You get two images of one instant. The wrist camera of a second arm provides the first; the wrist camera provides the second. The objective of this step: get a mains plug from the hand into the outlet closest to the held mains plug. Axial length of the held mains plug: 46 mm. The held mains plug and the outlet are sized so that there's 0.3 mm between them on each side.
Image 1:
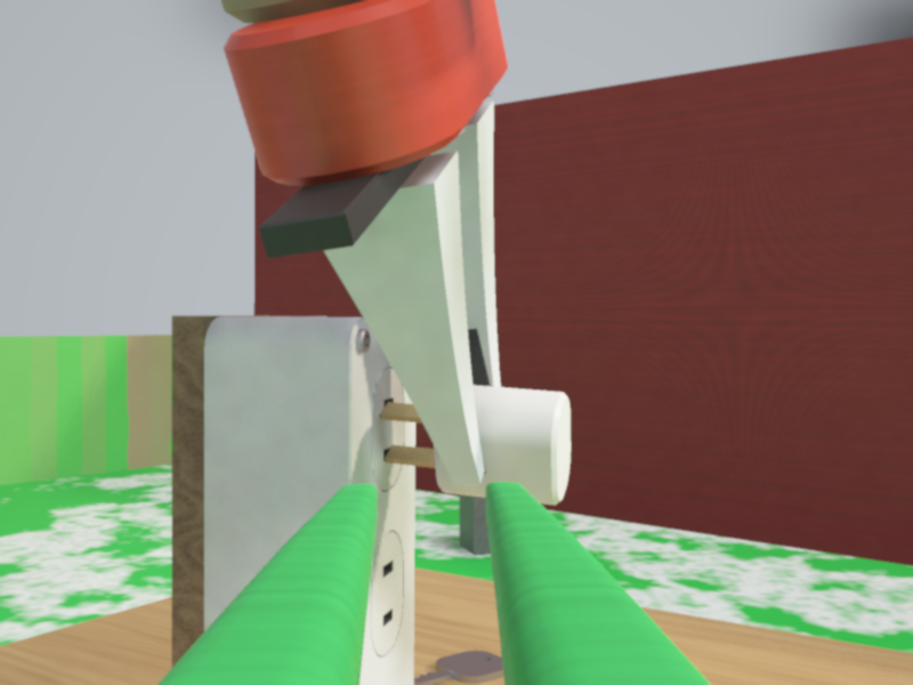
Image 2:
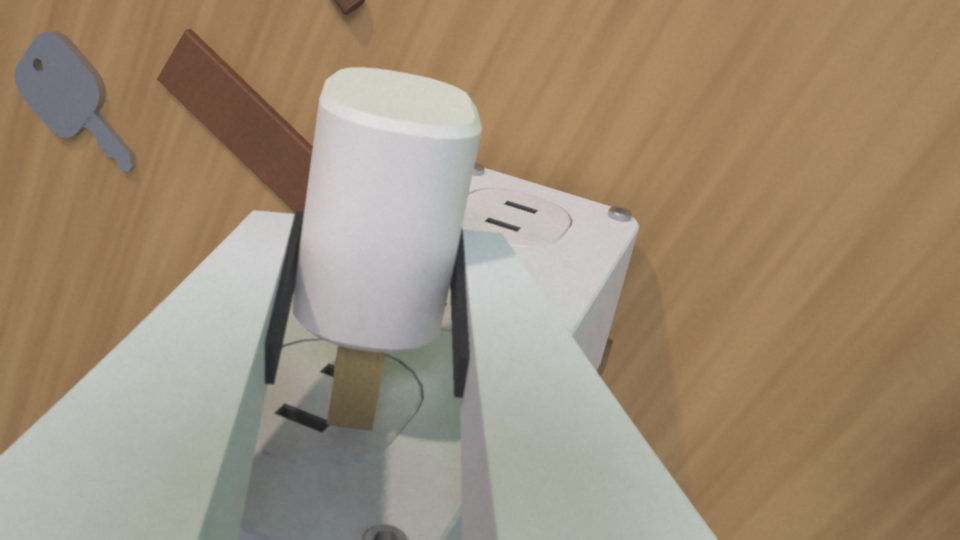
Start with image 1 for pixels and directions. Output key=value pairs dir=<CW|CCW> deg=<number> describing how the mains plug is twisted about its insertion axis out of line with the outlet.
dir=CCW deg=25

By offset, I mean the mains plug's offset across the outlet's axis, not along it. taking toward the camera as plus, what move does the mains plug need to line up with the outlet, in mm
-4.0 mm

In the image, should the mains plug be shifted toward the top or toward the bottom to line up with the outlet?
Toward the top

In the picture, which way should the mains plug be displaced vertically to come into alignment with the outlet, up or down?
Up

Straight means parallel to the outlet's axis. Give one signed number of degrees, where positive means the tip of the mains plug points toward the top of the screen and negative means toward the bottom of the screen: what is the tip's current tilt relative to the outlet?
3

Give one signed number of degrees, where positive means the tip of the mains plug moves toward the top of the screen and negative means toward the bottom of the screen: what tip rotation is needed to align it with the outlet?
-3

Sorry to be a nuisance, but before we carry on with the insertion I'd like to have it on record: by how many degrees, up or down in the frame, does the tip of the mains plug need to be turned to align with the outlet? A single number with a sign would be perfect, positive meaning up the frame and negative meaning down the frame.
-3°
